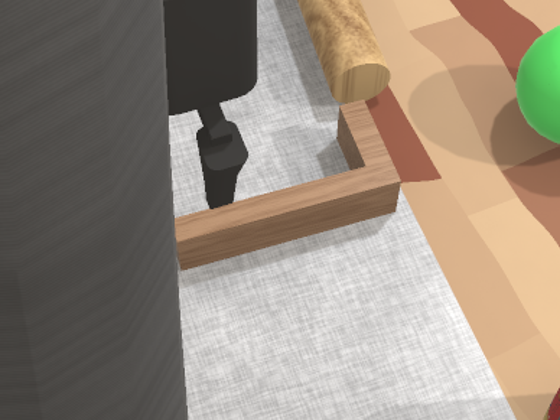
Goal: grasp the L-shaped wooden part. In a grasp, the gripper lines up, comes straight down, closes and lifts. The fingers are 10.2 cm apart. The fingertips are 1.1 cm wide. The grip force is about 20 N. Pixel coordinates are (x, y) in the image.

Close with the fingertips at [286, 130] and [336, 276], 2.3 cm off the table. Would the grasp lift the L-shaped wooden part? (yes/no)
yes
